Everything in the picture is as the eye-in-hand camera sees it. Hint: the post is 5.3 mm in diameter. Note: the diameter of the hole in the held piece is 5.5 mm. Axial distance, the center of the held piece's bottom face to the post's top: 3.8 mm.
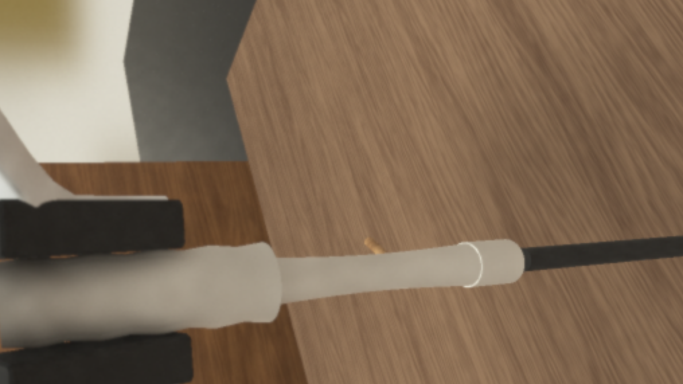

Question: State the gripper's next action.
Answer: It's lined up and straight, so push it straight on.
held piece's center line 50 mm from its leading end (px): [300, 279]
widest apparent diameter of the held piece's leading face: 44 px
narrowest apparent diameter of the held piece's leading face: 34 px
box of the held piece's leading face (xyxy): [490, 239, 525, 282]
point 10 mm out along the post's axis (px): [485, 263]
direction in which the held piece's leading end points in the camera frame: [0.94, -0.06, 0.34]
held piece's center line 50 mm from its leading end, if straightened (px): [300, 279]
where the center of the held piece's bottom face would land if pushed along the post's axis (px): [521, 259]
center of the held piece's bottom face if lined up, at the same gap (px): [507, 261]
